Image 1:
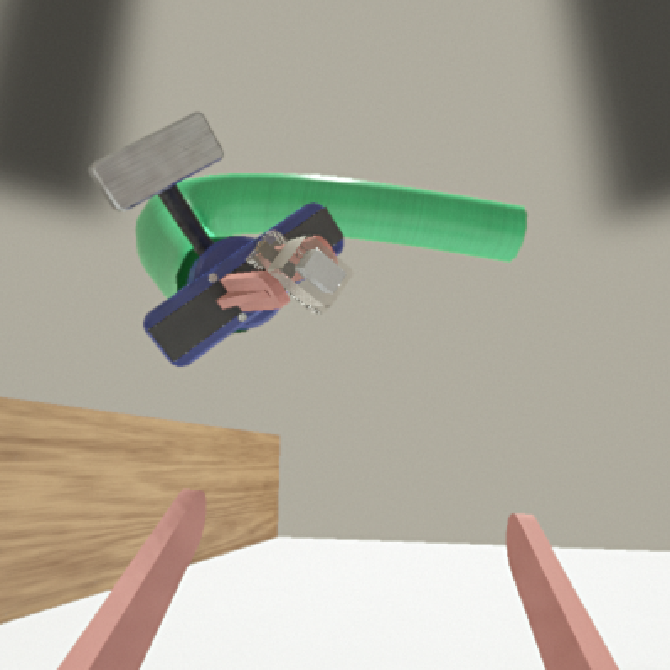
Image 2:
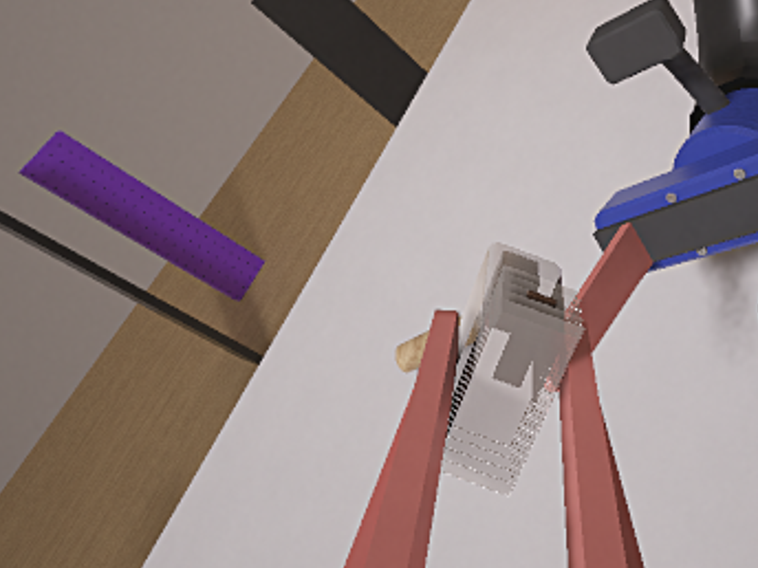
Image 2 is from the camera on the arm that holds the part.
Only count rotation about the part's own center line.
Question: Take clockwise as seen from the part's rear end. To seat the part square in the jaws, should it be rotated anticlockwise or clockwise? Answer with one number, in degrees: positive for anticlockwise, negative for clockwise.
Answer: 18

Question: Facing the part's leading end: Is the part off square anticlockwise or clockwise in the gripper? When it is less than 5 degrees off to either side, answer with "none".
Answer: Anticlockwise
